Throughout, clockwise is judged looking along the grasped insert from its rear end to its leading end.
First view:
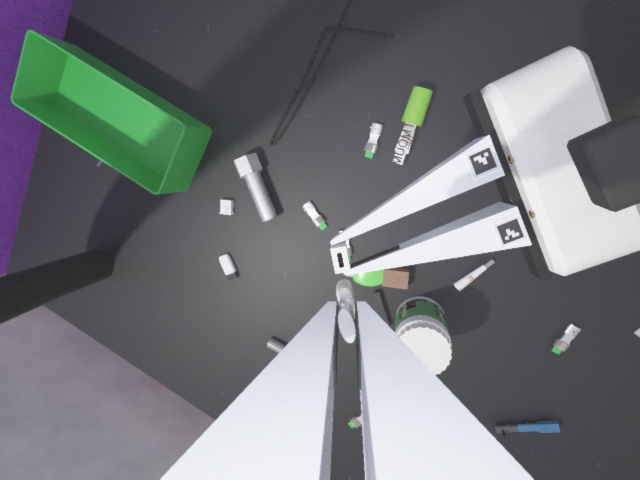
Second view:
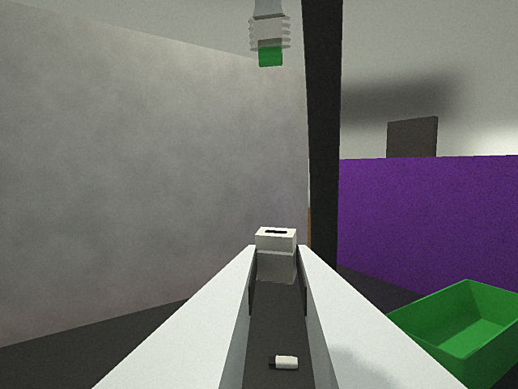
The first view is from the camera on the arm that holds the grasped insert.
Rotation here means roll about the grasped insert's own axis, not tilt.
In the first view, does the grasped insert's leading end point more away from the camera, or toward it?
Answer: Away
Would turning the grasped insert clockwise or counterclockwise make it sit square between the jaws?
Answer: Clockwise
